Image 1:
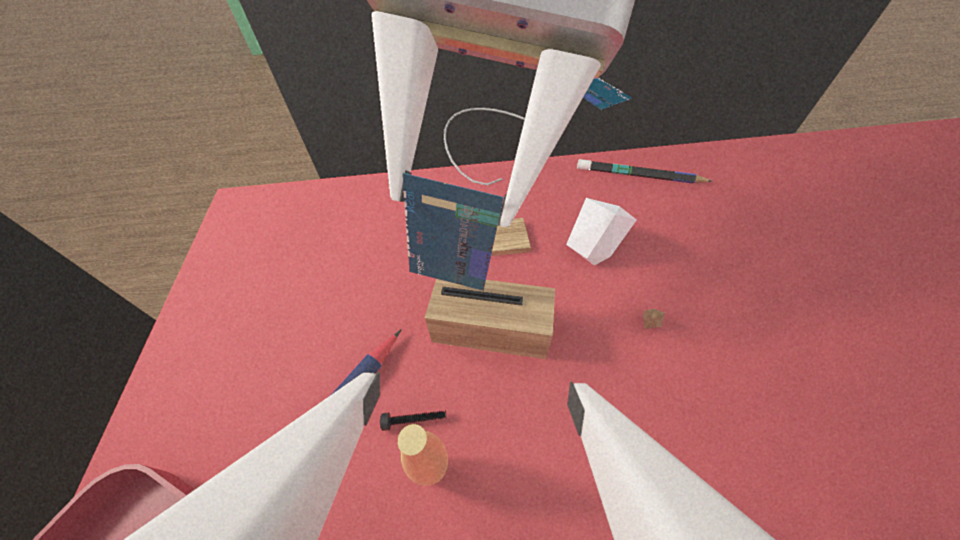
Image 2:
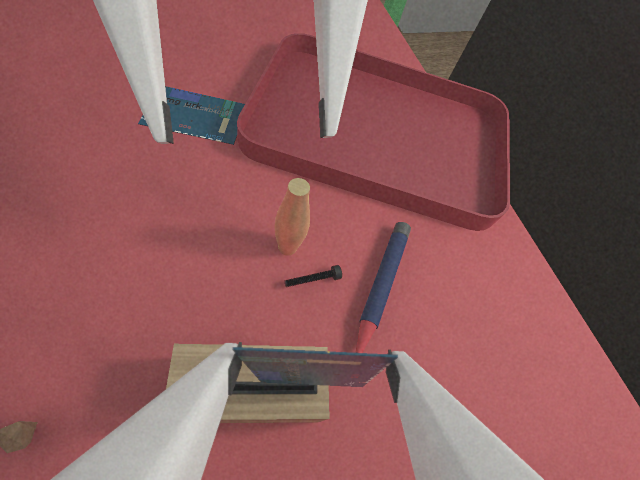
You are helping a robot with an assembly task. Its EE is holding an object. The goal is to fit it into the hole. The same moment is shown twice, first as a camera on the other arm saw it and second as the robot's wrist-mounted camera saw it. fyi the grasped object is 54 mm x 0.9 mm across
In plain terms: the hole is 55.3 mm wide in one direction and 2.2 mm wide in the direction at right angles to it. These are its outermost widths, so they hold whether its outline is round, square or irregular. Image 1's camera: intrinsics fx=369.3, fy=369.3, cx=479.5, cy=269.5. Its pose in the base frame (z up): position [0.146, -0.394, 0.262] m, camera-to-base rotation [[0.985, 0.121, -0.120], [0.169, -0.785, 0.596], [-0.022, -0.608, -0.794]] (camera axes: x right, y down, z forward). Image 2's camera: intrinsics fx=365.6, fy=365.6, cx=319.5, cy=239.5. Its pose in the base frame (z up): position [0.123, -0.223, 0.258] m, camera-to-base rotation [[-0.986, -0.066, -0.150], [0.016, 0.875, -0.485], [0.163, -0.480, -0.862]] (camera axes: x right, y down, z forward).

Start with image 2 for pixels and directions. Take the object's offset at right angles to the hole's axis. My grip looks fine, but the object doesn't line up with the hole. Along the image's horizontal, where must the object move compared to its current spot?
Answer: To the left of it.
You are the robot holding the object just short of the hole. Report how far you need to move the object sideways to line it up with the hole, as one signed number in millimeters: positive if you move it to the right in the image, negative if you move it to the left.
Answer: -25 mm
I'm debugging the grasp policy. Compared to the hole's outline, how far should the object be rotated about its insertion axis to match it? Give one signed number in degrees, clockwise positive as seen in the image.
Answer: -3.1°
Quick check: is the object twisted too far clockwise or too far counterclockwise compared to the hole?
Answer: clockwise
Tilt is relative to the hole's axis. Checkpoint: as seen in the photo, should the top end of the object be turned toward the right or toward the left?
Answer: right
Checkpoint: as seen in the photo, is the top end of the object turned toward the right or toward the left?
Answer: left
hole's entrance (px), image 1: (481, 294)
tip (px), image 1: (446, 281)
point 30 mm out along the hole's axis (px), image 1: (480, 269)
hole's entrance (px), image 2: (264, 387)
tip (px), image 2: (311, 384)
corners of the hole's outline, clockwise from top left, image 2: (213, 385), (313, 385), (313, 390), (212, 389)
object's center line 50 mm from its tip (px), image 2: (313, 369)
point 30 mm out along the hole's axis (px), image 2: (266, 379)
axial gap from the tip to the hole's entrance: 12 mm
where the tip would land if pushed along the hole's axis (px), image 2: (308, 387)
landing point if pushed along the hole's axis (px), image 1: (448, 291)
